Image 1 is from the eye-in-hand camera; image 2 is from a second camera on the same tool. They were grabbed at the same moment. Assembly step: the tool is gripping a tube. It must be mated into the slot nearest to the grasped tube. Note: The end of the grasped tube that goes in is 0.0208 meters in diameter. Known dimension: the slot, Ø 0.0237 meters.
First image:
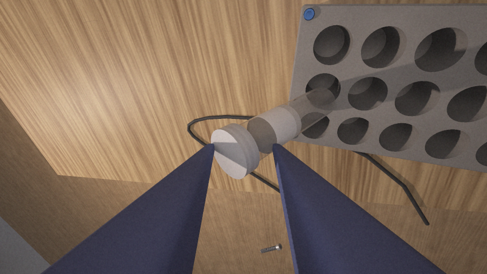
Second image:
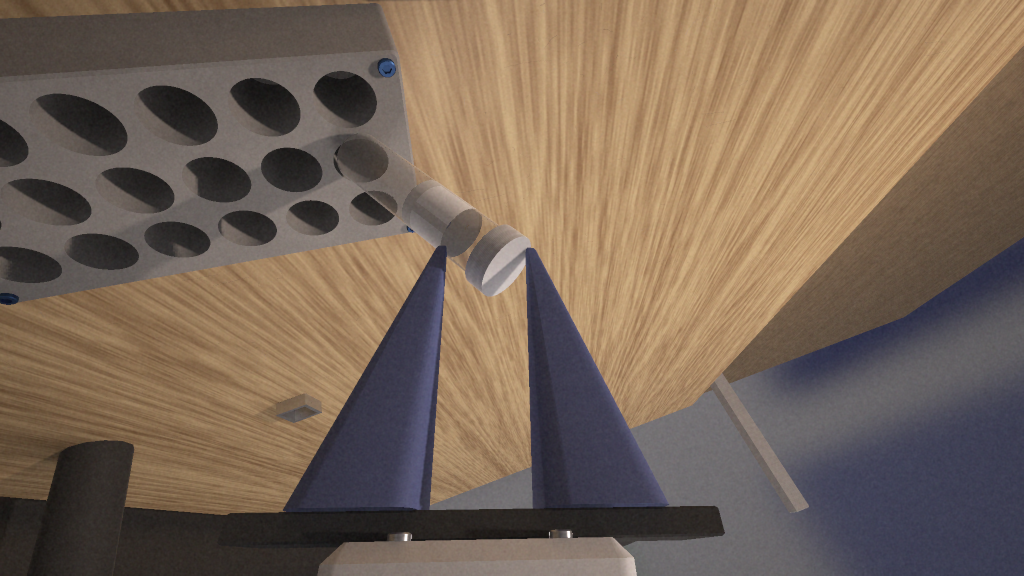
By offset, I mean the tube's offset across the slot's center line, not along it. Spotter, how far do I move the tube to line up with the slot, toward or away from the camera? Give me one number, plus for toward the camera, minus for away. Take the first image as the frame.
+6.9 mm
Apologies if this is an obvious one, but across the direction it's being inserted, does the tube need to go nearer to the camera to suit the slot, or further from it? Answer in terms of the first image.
nearer
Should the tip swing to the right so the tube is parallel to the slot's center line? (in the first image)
no
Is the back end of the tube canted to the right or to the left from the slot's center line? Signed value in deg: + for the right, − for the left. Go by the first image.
-28
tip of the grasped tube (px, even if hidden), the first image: [321, 101]
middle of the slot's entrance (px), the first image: [322, 90]
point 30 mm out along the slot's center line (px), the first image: [324, 103]
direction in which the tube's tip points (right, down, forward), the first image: [0.71, -0.38, 0.59]
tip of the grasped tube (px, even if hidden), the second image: [357, 155]
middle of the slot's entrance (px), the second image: [361, 161]
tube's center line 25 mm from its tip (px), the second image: [393, 182]
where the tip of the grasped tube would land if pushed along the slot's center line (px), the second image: [356, 148]
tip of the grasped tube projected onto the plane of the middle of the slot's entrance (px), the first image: [321, 99]
